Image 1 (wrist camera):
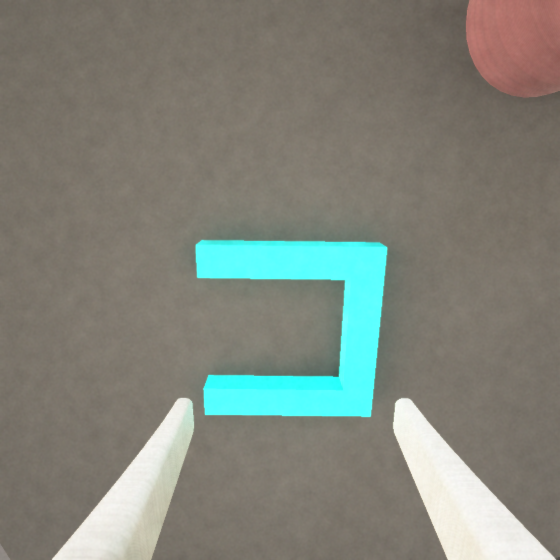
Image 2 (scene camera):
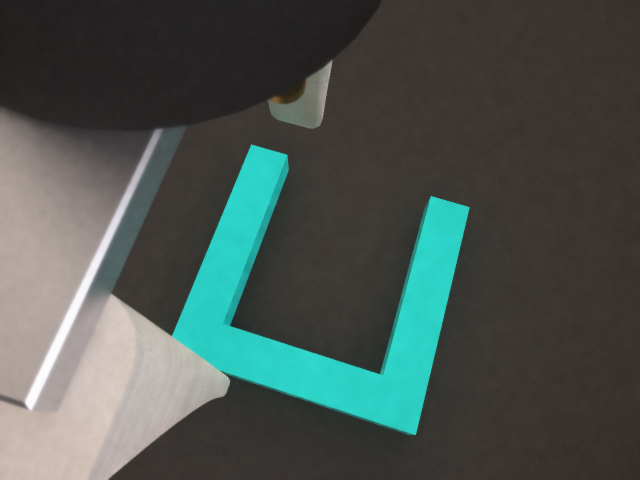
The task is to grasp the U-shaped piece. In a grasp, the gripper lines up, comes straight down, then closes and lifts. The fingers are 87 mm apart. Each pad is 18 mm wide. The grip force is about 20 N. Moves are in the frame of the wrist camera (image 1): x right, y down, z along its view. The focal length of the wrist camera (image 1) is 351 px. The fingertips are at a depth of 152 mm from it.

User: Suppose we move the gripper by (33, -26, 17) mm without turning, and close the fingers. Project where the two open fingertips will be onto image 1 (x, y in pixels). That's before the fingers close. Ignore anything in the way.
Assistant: (270, 346) and (451, 346)

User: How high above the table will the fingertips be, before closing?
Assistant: 15 mm

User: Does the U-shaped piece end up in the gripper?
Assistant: No.

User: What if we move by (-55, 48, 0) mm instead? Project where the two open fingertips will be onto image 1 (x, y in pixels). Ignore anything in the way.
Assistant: (66, 525) and (267, 525)

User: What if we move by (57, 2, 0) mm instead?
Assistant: (326, 417) and (527, 418)

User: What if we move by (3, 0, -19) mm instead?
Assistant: (187, 433) and (417, 433)

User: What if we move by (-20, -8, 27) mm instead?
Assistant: (166, 377) and (337, 377)

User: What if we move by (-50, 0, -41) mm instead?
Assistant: (1, 464) and (277, 464)

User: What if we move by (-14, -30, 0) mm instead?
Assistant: (160, 344) and (361, 344)
